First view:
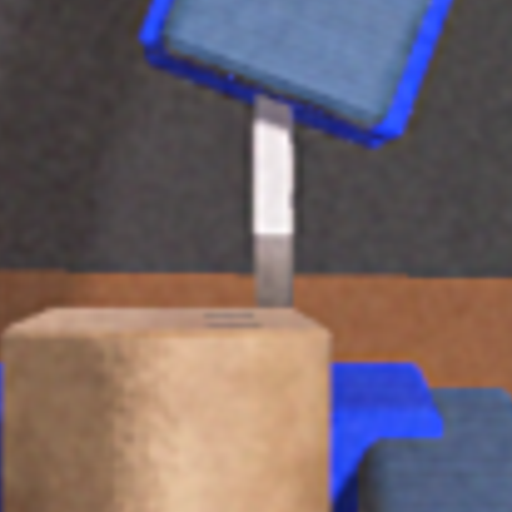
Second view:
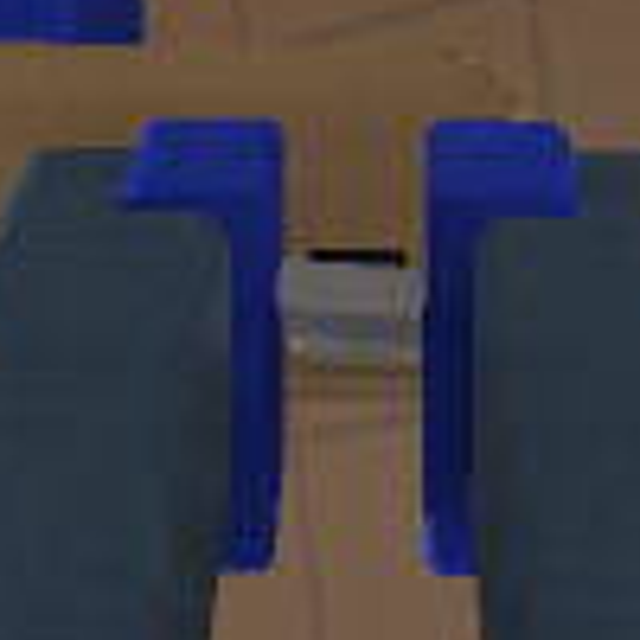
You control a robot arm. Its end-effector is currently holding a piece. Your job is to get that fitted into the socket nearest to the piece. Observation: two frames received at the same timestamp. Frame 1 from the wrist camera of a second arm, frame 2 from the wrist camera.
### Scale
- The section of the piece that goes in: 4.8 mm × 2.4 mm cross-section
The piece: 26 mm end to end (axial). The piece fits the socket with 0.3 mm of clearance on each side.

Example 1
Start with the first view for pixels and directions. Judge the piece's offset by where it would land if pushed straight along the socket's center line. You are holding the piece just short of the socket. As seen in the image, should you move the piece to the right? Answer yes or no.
No
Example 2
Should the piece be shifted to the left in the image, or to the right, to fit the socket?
It should be shifted to the left.
